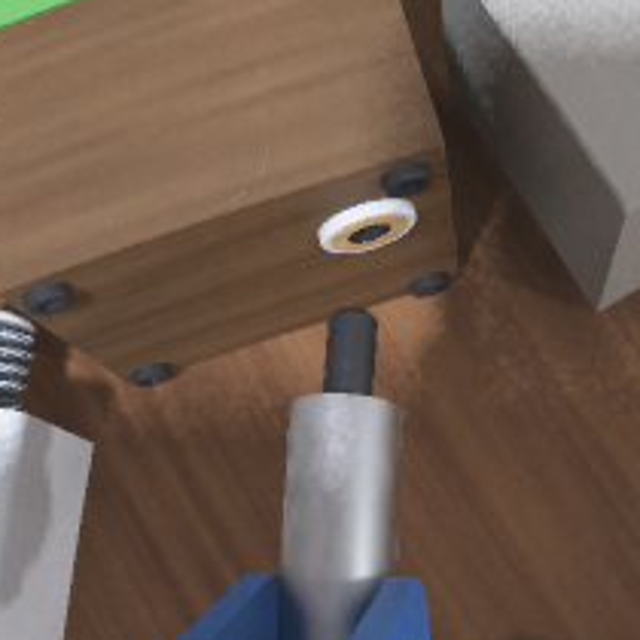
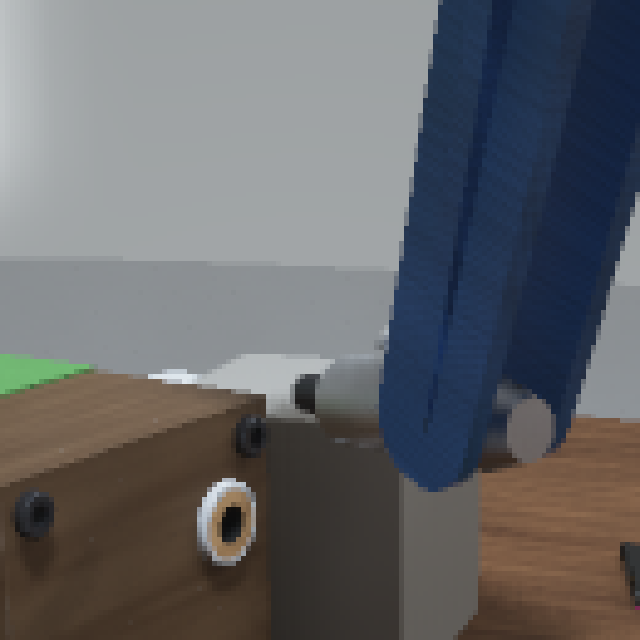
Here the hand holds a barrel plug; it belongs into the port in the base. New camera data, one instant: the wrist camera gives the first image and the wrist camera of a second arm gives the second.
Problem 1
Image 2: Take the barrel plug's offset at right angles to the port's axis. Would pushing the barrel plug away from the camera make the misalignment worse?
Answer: No
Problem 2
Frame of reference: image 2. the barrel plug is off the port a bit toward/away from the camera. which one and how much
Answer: toward, 11.5 mm
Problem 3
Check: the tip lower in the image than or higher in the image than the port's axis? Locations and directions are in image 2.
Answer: Higher
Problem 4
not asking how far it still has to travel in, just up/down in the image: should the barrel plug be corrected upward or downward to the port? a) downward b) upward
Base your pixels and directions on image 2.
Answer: a
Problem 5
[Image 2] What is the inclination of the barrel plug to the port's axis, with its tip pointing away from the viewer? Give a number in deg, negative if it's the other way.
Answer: +20
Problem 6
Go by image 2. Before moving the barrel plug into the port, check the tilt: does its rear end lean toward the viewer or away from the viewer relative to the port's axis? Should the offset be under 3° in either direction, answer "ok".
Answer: Toward
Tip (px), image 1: [353, 313]
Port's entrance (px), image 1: [369, 233]
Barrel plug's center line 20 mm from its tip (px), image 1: [342, 491]
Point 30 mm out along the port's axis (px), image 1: [434, 444]
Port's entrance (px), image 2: [231, 524]
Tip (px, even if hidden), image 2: [304, 392]
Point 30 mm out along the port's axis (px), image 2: [395, 558]
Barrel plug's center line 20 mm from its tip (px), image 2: [390, 406]
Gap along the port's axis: 17.1 mm
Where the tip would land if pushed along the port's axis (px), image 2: [210, 379]
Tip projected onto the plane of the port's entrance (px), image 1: [314, 176]
